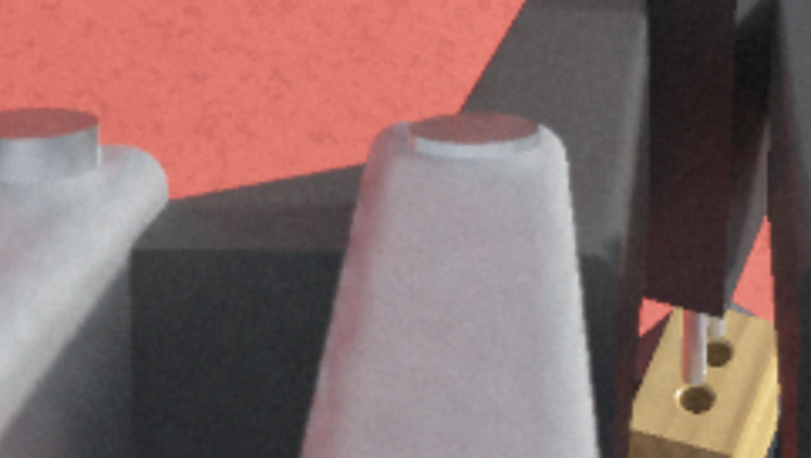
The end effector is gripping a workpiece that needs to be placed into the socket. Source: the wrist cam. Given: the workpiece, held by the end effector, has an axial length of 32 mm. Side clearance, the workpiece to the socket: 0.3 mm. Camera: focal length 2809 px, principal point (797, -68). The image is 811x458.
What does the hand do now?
It's lined up and straight, so slide it straight in.
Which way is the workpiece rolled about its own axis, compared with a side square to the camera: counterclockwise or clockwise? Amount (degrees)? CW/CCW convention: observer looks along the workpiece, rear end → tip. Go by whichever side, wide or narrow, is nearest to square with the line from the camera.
Clockwise, 16°
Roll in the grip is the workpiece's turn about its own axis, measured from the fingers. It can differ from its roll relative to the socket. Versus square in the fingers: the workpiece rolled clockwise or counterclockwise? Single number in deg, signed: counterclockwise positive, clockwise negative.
-17
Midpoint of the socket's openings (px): (705, 374)
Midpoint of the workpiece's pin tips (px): (703, 352)
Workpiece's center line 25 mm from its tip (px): (713, 31)
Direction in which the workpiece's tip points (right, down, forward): [-0.04, 0.74, 0.67]
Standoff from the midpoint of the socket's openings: 2.0 mm
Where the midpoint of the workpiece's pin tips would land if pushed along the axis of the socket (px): (702, 374)
